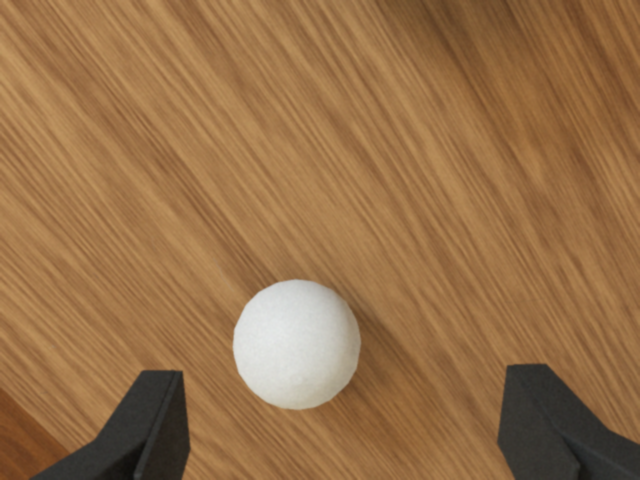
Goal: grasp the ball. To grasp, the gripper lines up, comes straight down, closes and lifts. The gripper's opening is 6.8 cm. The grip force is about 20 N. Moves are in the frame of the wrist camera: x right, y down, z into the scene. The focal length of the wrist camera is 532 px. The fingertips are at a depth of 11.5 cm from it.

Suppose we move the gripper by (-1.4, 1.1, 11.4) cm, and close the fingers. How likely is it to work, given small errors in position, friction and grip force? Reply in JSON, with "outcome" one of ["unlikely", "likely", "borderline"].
{"outcome": "borderline"}

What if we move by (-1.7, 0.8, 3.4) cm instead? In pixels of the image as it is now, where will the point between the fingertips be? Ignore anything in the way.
(277, 397)

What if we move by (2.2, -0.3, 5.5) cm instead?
(406, 345)

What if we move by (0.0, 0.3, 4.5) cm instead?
(338, 371)

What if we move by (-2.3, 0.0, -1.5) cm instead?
(228, 432)
